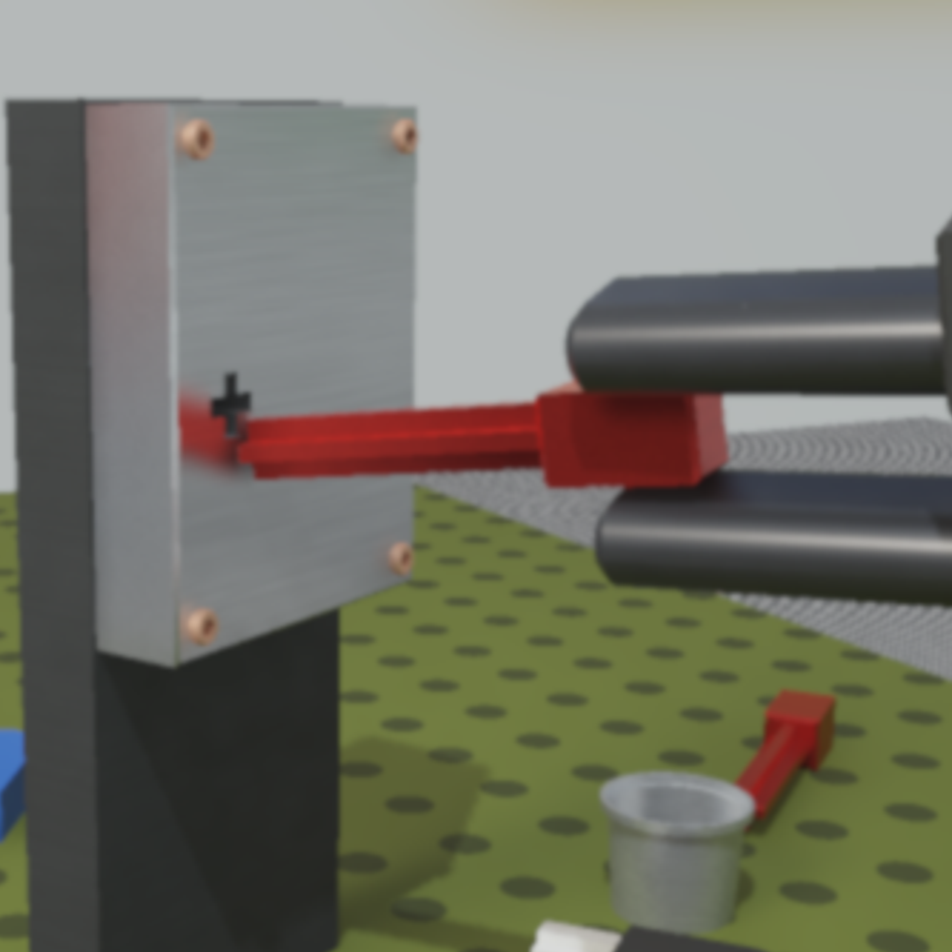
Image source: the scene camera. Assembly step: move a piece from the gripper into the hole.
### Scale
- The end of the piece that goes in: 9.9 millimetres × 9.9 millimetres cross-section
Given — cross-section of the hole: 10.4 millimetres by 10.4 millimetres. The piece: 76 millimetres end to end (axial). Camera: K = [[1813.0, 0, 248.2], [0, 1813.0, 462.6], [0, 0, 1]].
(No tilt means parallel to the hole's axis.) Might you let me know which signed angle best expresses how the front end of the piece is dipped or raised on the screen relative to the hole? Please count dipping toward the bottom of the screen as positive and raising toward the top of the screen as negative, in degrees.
+9°
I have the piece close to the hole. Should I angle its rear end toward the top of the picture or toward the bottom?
Bottom
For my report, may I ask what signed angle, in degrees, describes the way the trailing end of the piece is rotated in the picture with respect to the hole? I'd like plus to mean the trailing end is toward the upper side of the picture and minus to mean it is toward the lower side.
+9°
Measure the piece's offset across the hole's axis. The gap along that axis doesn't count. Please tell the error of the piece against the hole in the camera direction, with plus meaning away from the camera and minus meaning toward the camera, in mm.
+6.1 mm
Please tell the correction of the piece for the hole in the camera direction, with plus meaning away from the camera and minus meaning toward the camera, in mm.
-6.1 mm
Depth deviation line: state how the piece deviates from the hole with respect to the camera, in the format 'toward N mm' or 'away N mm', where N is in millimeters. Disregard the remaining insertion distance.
away 6.1 mm
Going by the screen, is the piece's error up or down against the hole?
The error is down on the screen.
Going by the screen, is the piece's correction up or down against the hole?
The correction is up on the screen.
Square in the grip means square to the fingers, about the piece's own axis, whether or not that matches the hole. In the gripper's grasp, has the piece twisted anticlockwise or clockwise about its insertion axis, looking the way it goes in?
Clockwise
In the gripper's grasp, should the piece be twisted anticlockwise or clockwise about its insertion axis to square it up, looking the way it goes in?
Anticlockwise
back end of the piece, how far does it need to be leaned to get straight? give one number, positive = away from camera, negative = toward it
-4°
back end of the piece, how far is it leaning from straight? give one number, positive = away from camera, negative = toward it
+4°
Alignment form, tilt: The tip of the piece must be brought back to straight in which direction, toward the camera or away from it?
The tip must be brought back 4° away from the camera.
